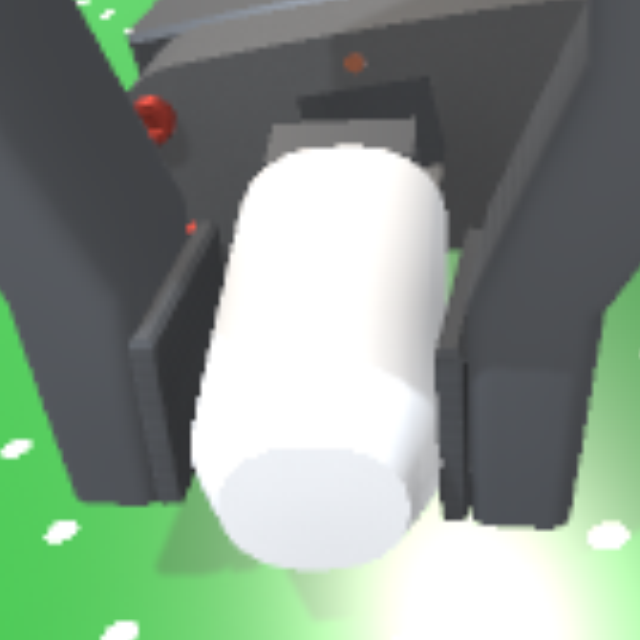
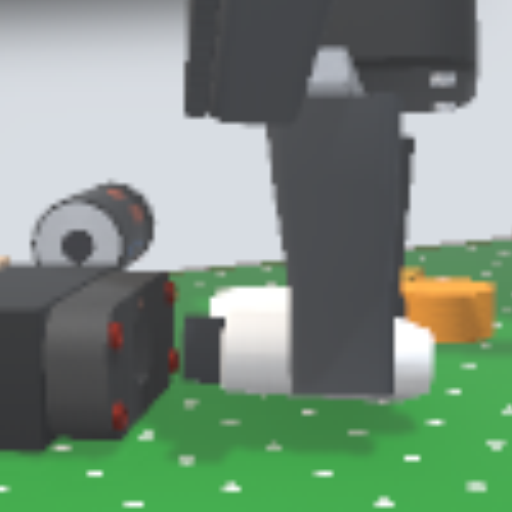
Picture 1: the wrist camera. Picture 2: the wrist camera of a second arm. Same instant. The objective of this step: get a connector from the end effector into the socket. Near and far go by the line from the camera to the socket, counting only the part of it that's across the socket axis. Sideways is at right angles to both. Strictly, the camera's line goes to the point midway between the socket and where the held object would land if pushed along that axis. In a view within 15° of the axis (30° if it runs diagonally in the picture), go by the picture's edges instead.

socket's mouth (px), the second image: [142, 349]
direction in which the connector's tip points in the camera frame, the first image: [-0.04, -0.72, 0.69]
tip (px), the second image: [184, 347]
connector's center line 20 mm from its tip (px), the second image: [282, 353]
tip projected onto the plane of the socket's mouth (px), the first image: [365, 140]
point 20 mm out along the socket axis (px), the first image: [339, 238]
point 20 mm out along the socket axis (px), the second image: [237, 351]
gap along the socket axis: 9.2 mm
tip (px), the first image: [348, 179]

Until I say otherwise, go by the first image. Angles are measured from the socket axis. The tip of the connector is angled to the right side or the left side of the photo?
It is angled to the left side.
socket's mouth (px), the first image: [377, 146]

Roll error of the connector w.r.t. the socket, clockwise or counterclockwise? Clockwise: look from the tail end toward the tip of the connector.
clockwise

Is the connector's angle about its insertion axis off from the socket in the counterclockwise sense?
No.
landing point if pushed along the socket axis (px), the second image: [141, 346]
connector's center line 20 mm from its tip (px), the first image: [336, 289]
